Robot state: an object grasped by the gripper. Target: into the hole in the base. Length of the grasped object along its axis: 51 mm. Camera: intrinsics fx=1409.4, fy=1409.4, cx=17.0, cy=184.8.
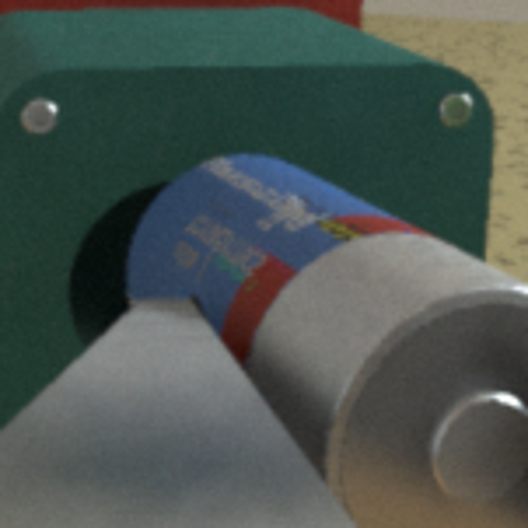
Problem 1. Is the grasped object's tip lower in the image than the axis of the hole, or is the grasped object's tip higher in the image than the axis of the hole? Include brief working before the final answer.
Tip at (235, 266), hole at (178, 288)
Gap along the axis ≈ 10.2 mm
Pushed straight in, it lands at (215, 241)
Its miss has a component of 46.3 px toward the top of the picture
Scale that way ≈ 7.97 px/mm
Offset = 46.3 / 7.97 = 5.8 mm
Answer: Higher
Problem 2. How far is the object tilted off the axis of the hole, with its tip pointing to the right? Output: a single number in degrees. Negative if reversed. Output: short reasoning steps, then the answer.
Tip at (235, 266)
50 mm back along its center line: (477, 443)
If it were straight, that would be at (385, 450)
The difference has a component of 94.2 px to the right
At about 12.31 px/mm, that's 94.2 / 12.31 = 7.7 mm
Its tail end leans asin(7.7 / 50) = 9° that way, so its tip points to the left
Answer: -9
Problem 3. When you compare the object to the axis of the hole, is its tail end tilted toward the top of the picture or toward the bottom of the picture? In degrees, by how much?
0°
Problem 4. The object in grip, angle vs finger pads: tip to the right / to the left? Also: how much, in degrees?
14° left
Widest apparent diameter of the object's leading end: 230 px
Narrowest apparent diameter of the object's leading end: 204 px
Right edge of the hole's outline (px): (287, 285)
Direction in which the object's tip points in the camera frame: [-0.24, -0.23, 0.94]
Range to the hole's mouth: 17.2 cm
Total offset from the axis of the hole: 7.2 mm
